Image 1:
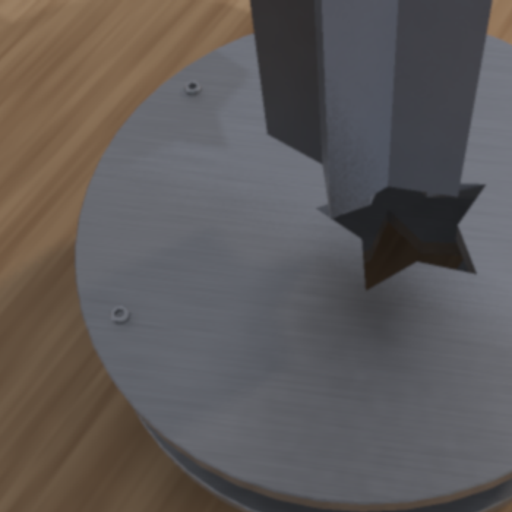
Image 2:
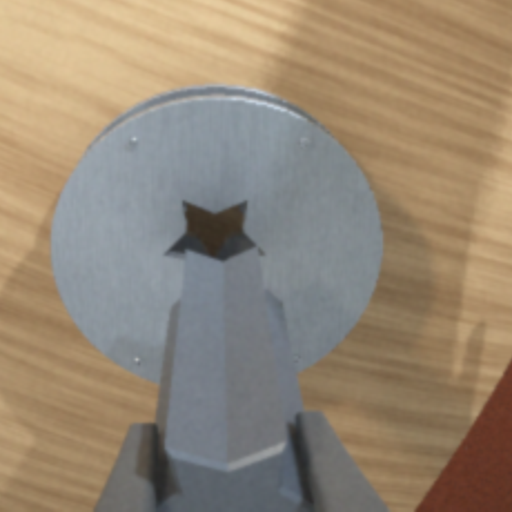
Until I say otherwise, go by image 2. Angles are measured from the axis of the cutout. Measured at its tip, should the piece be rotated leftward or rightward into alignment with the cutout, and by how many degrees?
Leftward, 2.2°
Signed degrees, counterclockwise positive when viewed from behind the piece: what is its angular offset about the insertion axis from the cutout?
+4.0
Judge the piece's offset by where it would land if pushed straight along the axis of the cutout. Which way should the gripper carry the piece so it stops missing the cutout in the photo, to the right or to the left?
It should carry it to the left.
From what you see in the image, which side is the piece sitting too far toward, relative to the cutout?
The right
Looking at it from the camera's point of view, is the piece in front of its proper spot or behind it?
behind
